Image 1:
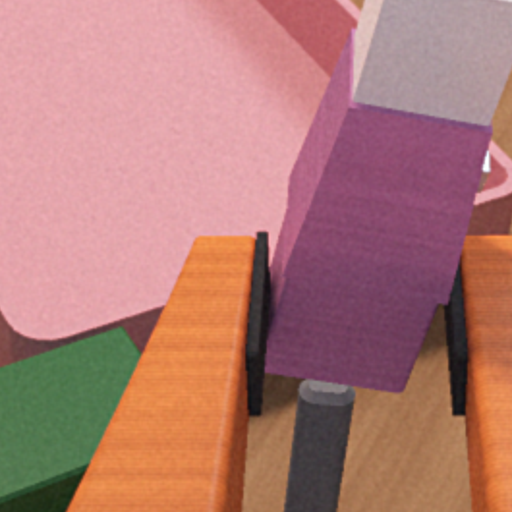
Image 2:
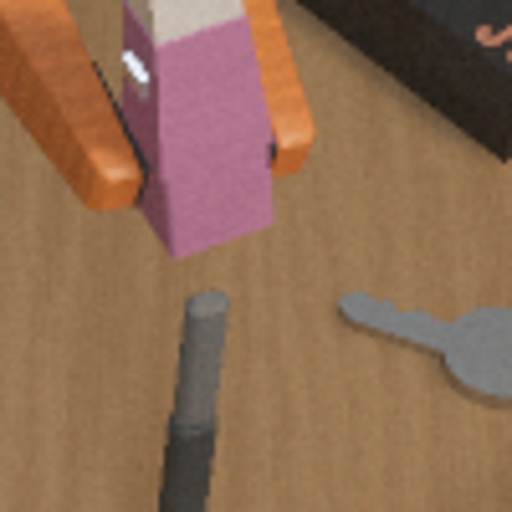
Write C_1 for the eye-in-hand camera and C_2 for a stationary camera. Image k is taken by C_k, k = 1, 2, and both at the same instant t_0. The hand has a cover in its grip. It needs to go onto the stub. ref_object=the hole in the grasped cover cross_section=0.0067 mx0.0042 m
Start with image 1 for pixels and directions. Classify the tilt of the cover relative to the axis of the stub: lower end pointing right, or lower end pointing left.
Left

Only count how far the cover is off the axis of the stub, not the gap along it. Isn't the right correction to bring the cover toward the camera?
No

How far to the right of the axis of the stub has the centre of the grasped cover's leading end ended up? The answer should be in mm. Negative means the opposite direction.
0

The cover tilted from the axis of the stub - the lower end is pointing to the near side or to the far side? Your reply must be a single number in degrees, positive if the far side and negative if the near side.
5.7

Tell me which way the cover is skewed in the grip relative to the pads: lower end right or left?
Left
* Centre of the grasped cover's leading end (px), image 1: [333, 335]
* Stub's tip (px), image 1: [328, 385]
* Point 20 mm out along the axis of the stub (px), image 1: [346, 253]
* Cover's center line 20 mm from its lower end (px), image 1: [377, 207]
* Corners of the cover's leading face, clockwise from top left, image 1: [265, 277], [404, 300], [404, 396], [257, 373]
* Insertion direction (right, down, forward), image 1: [-0.11, 0.78, 0.61]
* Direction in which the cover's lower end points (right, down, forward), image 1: [-0.22, 0.69, 0.69]
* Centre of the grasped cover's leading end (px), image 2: [205, 213]
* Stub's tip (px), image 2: [208, 298]
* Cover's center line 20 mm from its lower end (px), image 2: [194, 105]
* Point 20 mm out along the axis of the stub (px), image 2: [220, 199]
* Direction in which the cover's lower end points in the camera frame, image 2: [0.06, 0.71, 0.70]
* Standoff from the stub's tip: 12 mm
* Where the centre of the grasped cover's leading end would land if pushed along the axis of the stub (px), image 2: [198, 274]
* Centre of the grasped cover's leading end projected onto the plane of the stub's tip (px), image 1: [322, 415]

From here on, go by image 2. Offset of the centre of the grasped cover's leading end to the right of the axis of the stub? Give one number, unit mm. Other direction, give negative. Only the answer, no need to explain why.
-2

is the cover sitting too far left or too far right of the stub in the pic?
too far left
